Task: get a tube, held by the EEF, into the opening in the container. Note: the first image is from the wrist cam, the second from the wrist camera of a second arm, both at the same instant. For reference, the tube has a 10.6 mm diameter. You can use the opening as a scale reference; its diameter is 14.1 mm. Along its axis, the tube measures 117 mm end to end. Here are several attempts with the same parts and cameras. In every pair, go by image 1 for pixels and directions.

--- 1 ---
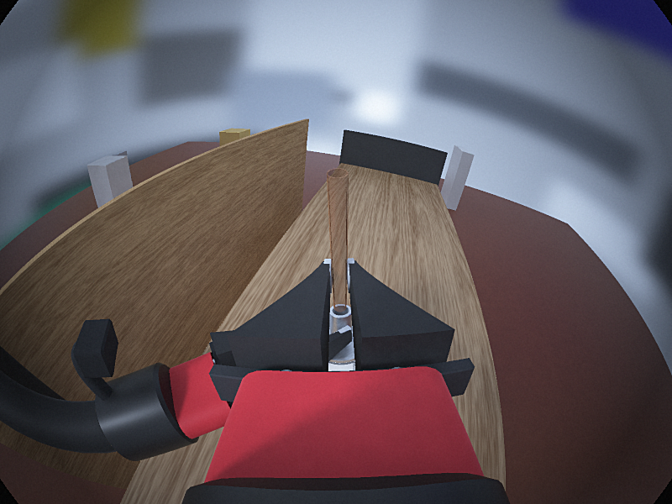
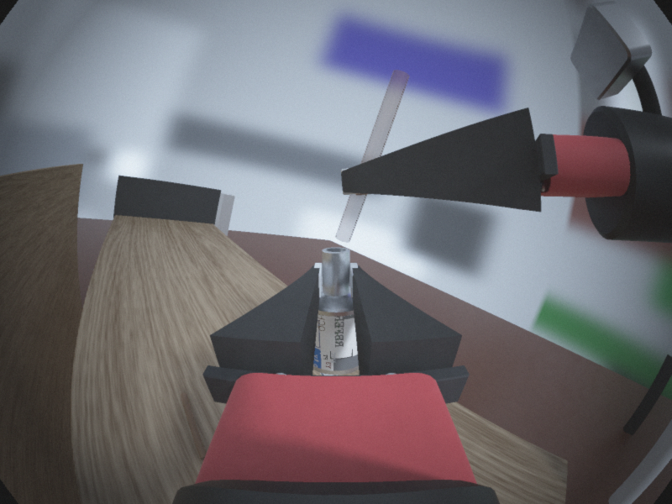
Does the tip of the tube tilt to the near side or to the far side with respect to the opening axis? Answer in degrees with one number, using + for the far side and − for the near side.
22
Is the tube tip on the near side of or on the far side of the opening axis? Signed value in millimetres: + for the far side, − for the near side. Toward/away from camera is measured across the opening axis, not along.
-6
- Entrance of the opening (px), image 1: (340, 310)

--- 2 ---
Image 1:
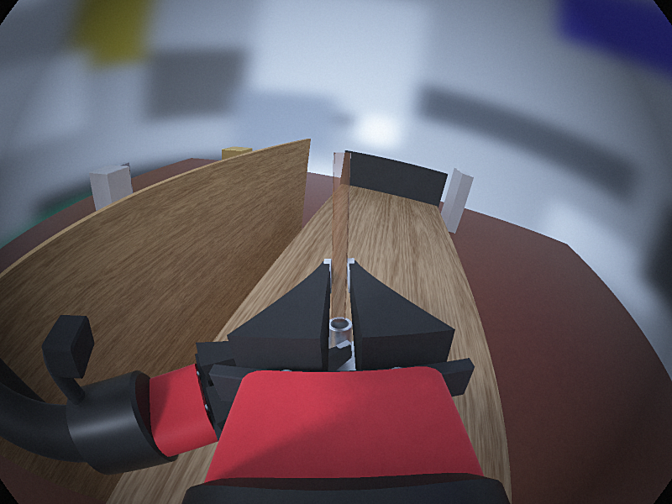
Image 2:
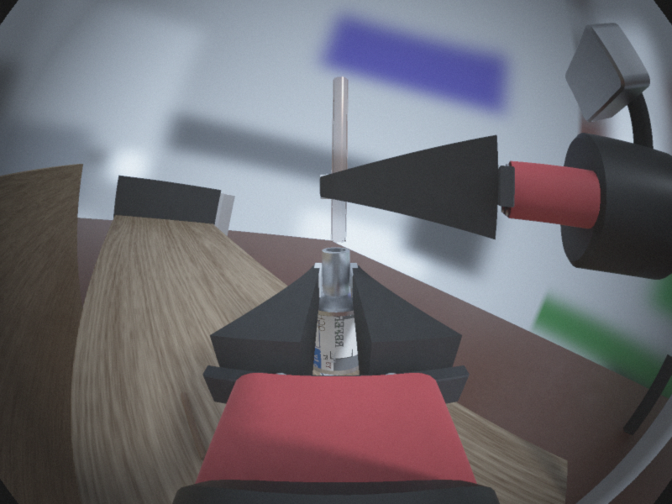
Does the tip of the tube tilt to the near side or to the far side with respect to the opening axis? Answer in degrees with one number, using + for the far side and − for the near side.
0
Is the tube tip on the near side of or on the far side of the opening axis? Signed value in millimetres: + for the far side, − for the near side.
-3
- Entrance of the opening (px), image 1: (339, 323)

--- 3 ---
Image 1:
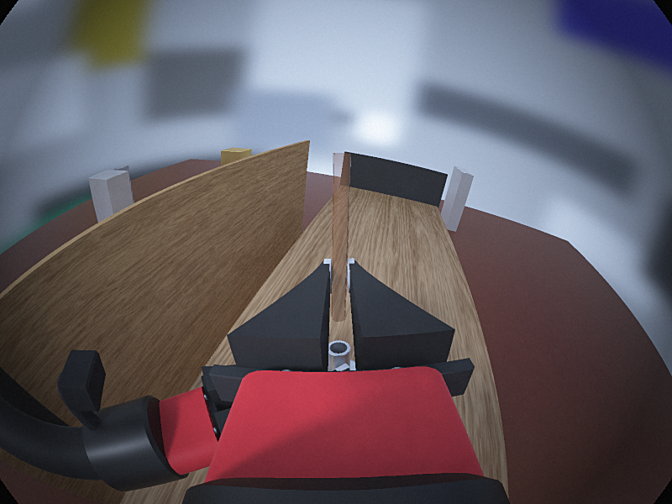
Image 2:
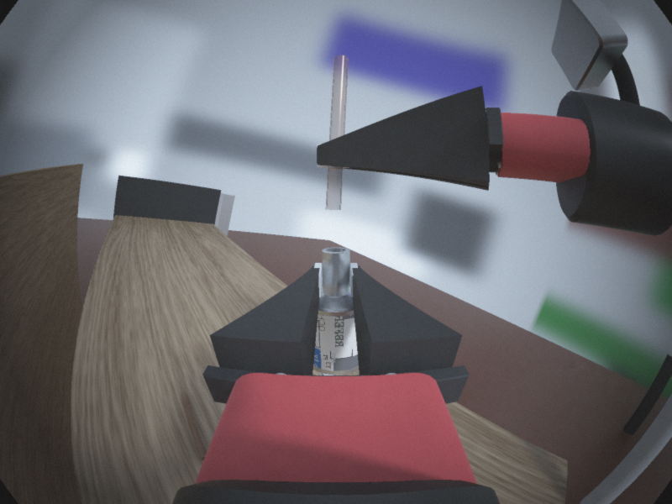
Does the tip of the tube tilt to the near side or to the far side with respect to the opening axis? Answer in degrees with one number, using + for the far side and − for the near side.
2
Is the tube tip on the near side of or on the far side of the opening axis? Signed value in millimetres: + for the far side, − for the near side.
3
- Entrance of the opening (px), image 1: (338, 347)

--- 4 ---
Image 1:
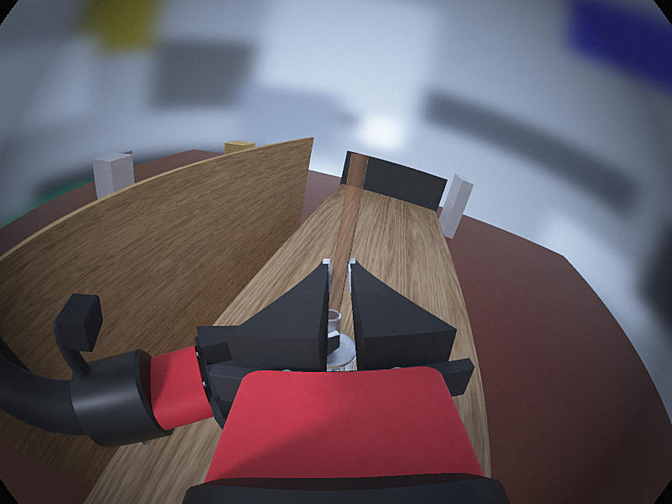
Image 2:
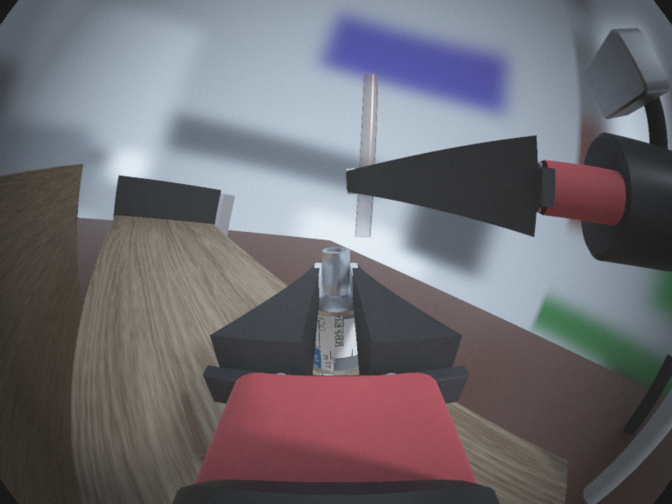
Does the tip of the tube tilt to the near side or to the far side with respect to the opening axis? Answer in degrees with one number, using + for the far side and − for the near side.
0
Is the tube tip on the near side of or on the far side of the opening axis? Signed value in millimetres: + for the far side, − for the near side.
-20
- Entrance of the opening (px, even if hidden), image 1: (330, 315)
